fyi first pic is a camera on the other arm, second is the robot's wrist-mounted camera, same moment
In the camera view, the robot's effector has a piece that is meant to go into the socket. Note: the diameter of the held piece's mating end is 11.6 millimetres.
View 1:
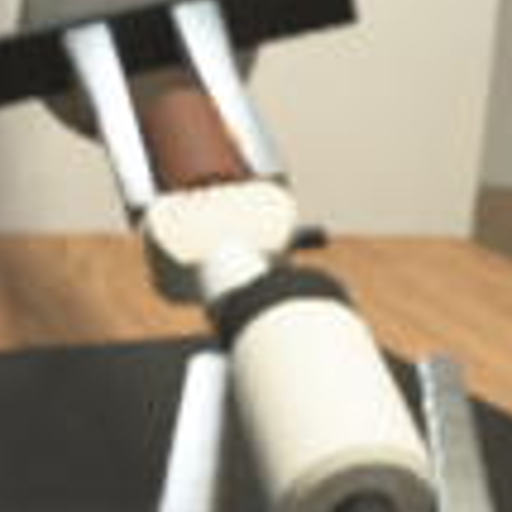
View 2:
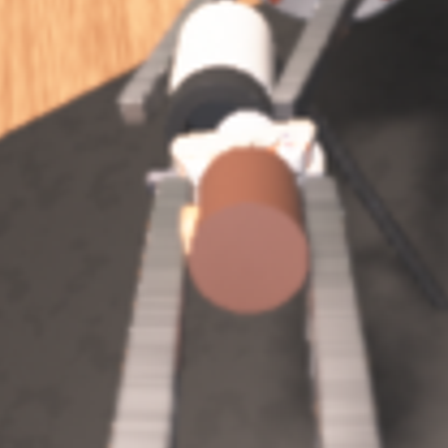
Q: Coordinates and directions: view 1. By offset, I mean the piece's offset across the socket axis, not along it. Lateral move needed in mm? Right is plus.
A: 5.3 mm

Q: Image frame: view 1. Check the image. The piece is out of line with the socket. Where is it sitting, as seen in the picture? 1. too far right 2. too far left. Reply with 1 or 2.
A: 2

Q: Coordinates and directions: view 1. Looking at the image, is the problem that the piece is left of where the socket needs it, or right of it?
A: It's left of it.

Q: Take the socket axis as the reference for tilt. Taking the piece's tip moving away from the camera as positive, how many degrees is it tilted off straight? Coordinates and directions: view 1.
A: 10°
